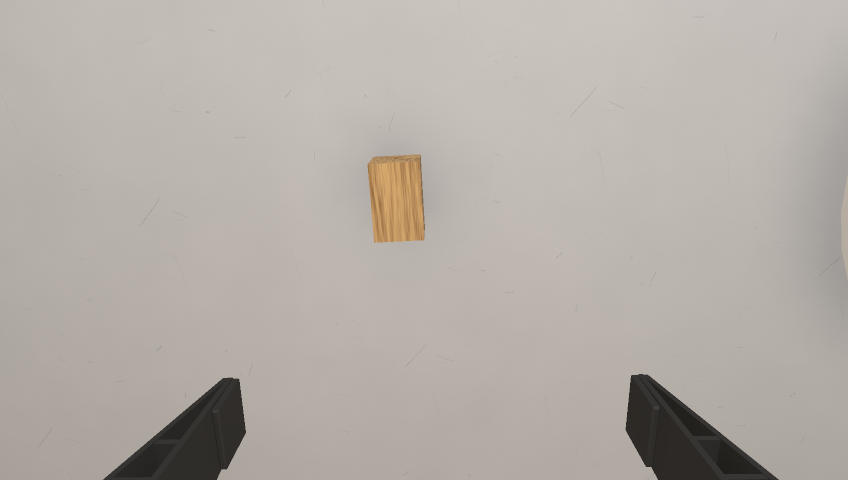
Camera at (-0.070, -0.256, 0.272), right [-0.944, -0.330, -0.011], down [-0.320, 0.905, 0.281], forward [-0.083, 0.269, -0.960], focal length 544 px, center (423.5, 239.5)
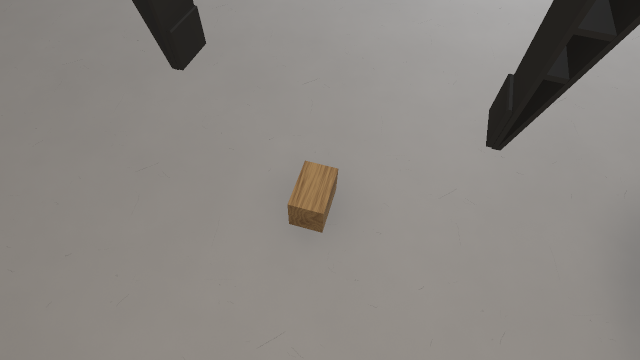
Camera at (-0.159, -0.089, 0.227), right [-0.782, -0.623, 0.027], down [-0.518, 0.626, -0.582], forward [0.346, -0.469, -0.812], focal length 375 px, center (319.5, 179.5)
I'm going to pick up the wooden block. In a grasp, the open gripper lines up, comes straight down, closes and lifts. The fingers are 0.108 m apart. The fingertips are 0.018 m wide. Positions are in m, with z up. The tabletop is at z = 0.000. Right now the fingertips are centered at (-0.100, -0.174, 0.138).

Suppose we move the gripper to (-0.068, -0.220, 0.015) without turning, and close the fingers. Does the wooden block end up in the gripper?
Yes.

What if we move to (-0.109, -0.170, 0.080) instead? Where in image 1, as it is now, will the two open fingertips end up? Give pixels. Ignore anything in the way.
(311, 336) and (591, 333)

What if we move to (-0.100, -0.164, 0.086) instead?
(282, 347) and (568, 344)

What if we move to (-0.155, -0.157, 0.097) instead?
(411, 424) and (705, 422)
